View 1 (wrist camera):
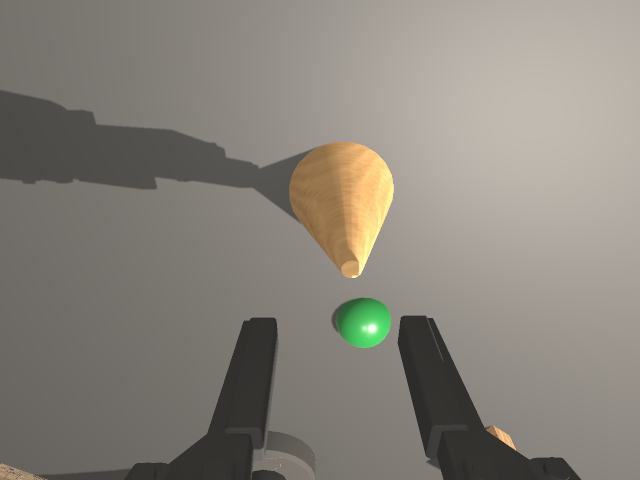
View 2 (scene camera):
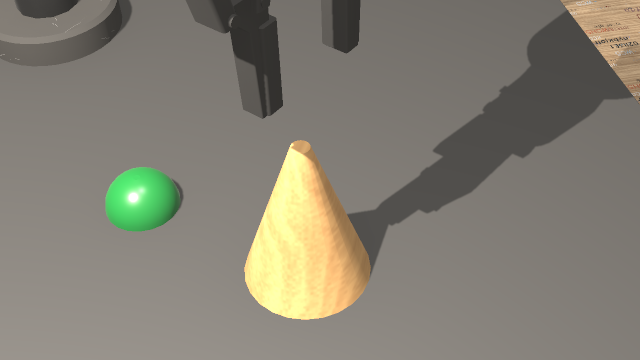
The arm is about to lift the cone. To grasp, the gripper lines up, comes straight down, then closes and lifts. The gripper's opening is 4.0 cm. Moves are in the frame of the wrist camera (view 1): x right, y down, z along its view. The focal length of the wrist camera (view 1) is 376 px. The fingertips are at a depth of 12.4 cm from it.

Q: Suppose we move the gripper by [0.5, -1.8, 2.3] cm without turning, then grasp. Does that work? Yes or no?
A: No

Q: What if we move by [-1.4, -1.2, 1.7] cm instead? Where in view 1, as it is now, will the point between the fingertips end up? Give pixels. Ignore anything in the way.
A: [298, 288]

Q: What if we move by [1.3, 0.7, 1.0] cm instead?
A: [373, 344]

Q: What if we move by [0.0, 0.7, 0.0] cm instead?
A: [338, 350]

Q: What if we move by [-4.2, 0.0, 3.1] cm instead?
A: [232, 313]
